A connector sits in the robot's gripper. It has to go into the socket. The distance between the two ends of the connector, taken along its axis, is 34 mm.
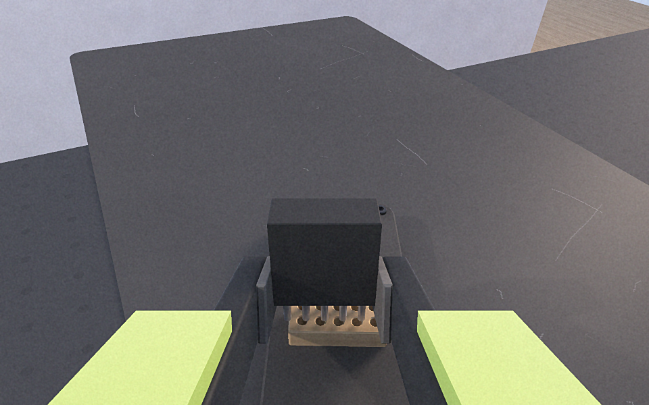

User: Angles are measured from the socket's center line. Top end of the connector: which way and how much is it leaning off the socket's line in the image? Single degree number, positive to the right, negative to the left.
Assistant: -2.3°
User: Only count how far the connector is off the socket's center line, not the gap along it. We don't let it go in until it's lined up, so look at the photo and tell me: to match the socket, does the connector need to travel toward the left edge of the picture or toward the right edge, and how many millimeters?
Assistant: Toward the right edge, 4.0 mm
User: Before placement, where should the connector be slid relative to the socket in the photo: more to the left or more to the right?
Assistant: It should be slid more to the right.
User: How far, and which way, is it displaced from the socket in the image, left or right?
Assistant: 4.0 mm left
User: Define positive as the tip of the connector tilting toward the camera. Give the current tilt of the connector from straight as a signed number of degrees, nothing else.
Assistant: 7.1
